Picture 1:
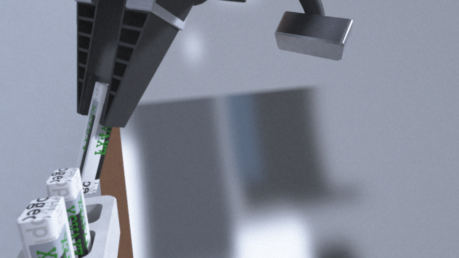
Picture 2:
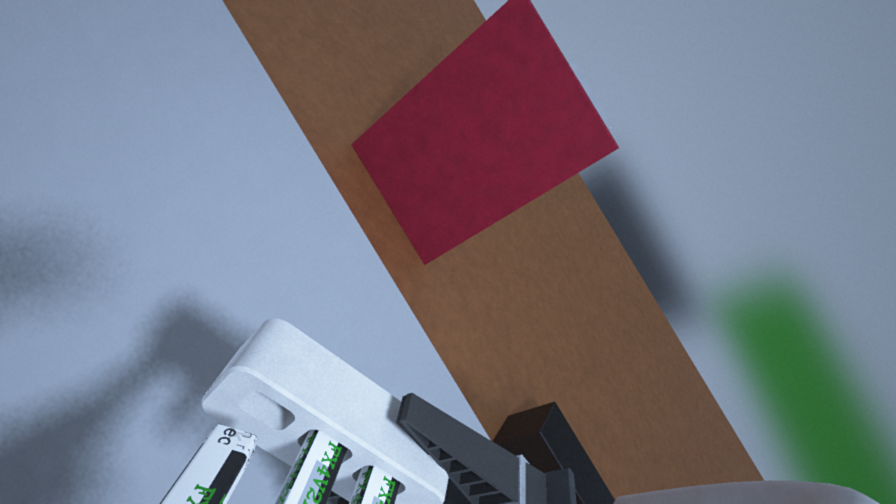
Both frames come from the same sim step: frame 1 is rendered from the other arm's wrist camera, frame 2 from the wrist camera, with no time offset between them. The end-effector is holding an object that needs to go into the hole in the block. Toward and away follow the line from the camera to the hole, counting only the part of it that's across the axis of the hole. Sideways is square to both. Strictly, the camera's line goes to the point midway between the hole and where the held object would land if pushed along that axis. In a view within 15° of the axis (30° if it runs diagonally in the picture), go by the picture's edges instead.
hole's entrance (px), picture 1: [86, 214]
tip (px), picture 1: [83, 188]
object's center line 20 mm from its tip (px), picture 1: [91, 156]
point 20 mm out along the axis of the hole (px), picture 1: [81, 182]
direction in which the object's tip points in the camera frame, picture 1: [-0.29, 0.95, 0.12]
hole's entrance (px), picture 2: [266, 410]
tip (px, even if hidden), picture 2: [234, 440]
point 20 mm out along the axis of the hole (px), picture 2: [236, 462]
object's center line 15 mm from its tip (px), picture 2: [212, 475]
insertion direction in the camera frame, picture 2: [0.17, -0.54, 0.82]
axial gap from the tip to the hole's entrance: 14 mm
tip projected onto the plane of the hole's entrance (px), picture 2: [256, 405]
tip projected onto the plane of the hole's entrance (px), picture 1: [87, 210]

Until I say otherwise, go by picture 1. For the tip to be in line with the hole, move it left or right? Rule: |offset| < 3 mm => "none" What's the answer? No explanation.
none

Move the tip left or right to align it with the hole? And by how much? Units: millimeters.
1 mm left

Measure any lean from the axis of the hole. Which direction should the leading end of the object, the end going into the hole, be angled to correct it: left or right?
right

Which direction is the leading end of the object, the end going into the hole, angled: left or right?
left

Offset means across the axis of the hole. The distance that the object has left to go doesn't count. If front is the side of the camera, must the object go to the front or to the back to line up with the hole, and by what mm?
To the front, 4 mm.

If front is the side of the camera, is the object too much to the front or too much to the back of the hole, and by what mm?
Too much to the back, 4 mm.

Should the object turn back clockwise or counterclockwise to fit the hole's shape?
clockwise

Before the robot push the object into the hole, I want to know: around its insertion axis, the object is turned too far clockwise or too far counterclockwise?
Too far counterclockwise

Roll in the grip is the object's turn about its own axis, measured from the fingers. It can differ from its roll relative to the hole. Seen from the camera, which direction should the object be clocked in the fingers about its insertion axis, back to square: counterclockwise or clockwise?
counterclockwise
